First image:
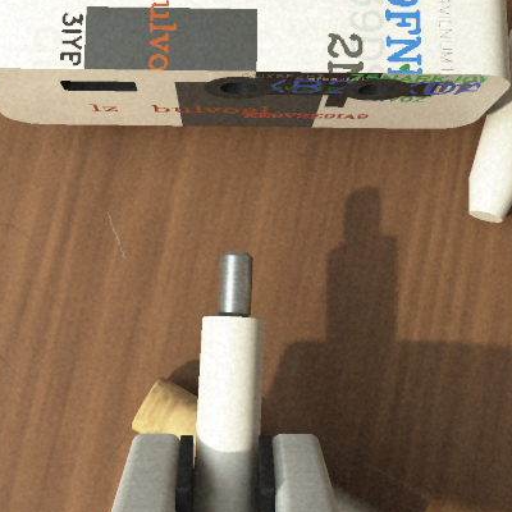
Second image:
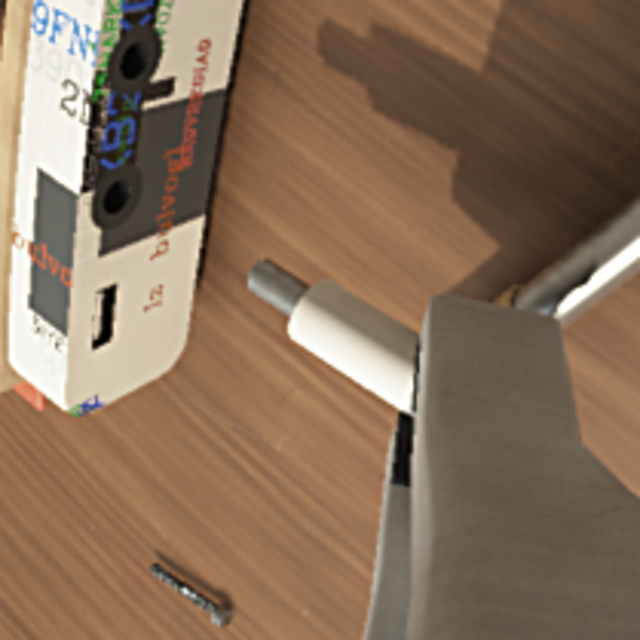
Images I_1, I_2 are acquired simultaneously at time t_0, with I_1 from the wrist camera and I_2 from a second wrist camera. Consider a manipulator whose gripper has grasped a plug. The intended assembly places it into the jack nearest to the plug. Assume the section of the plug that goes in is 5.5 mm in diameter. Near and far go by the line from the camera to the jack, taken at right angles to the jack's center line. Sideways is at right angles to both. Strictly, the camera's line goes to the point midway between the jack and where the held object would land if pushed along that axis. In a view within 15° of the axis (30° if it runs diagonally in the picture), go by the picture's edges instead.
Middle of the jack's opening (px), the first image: [238, 88]
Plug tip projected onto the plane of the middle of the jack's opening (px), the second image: [128, 193]
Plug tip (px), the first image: [236, 252]
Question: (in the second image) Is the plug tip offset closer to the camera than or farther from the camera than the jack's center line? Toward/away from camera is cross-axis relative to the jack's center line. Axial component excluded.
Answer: Farther
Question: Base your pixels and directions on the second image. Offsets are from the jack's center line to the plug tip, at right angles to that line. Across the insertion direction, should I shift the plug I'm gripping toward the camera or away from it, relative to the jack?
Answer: I should shift it toward the camera.
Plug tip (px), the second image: [256, 272]
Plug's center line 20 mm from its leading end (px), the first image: [231, 374]
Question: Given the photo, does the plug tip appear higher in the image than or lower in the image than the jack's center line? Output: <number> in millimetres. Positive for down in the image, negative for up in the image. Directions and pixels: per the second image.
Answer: -1.6
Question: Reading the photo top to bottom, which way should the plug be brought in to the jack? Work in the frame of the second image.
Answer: Toward the bottom
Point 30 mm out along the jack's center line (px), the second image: [256, 284]
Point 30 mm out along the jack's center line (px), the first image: [237, 264]
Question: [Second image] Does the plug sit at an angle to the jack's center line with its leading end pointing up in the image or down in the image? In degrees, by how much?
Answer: 2° up
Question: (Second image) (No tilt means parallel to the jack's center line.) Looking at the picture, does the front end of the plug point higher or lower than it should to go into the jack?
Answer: higher
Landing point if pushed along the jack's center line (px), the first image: [238, 92]
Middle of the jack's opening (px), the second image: [116, 197]
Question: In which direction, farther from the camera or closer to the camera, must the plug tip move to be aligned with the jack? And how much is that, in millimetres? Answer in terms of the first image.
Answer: 2.6 mm closer
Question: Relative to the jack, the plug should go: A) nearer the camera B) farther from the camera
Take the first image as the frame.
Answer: A
